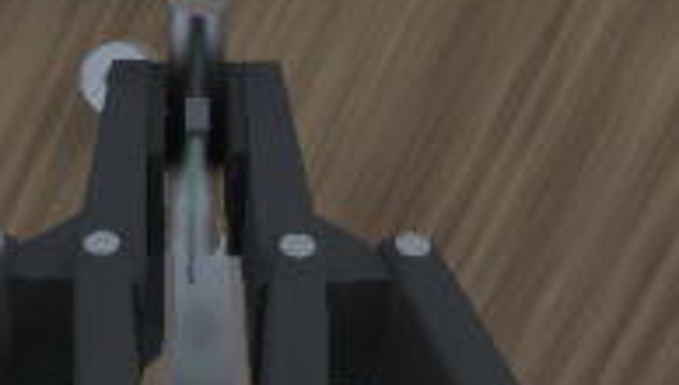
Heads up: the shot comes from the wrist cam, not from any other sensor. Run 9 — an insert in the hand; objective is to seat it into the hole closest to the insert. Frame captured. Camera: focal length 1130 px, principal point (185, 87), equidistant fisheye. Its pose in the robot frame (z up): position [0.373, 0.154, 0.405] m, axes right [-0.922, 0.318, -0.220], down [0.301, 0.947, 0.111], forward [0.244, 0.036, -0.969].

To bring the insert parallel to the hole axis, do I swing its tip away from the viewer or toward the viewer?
Away

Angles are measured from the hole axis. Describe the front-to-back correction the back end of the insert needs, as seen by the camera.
Leaning toward the camera

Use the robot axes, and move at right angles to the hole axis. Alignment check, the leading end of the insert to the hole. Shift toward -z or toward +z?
-z

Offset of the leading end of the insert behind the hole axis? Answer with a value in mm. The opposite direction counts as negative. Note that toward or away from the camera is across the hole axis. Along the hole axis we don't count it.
-4.0

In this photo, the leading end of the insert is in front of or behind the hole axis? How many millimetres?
In front, 4.0 mm

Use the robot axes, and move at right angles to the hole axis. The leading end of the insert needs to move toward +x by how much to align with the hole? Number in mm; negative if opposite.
+0.4

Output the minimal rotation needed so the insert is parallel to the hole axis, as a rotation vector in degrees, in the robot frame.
[-3, 3, 3]

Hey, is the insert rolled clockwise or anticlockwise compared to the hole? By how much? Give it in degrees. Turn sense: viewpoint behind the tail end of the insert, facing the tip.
Can't tell exactly from this view: somewhere between 37 deg clockwise and 6 deg anticlockwise. A closer look or another angle would help.

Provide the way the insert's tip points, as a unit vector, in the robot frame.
[0.40, 0.81, -0.43]

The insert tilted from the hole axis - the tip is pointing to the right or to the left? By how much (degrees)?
Left, 4 deg

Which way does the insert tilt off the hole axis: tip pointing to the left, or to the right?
Left
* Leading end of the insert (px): (191, 272)
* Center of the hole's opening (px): (191, 273)
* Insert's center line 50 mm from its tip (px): (197, 39)
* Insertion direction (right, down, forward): [0.06, 0.81, 0.58]
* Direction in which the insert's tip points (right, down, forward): [-0.01, 0.84, 0.54]
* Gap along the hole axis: 4.2 mm
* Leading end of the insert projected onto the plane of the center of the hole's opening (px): (192, 287)
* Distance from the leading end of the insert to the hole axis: 4.0 mm
